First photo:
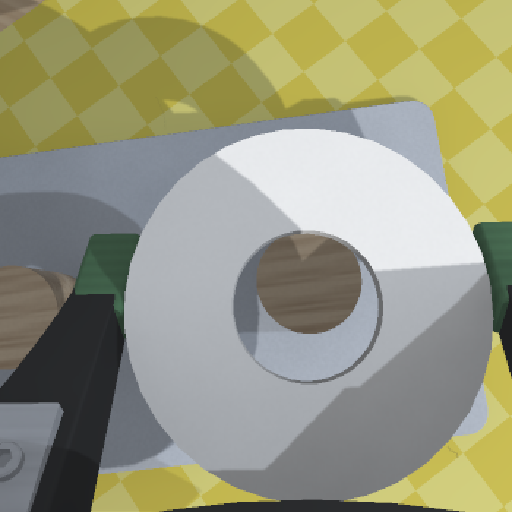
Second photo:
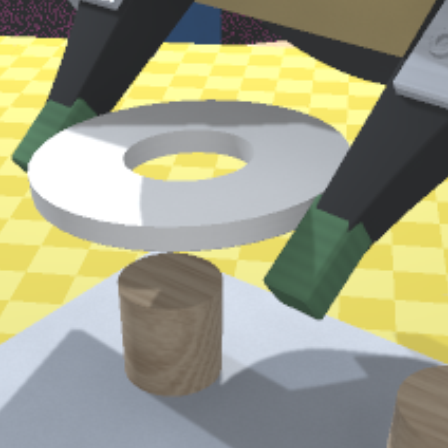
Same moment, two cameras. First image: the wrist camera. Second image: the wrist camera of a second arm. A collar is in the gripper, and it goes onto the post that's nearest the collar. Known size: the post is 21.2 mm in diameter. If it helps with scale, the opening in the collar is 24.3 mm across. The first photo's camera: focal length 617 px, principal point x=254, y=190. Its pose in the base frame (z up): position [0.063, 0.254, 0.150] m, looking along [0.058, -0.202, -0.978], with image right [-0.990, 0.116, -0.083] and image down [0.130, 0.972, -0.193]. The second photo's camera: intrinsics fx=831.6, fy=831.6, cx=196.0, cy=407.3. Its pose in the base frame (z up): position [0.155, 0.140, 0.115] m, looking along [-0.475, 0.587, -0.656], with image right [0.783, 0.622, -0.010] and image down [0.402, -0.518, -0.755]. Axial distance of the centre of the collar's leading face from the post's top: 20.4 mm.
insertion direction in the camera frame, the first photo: [0.08, 0.19, 0.98]
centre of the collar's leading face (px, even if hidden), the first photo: x=305, y=305
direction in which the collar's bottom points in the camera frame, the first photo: [0.02, 0.19, 0.98]
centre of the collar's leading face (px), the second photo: x=190, y=177
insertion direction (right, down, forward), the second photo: [0.01, 0.75, 0.66]
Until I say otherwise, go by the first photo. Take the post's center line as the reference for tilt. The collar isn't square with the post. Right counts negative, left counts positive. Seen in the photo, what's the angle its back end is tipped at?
-3°
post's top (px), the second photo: x=170, y=279
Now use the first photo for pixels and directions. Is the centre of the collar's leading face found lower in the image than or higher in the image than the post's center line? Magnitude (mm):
5 mm lower
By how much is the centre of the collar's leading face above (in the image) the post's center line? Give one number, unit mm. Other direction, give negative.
-5
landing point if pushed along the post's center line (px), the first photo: x=305, y=306
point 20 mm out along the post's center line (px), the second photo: x=167, y=187
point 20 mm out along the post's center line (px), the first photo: x=309, y=274
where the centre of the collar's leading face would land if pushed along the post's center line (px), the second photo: x=191, y=271
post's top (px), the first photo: x=308, y=280
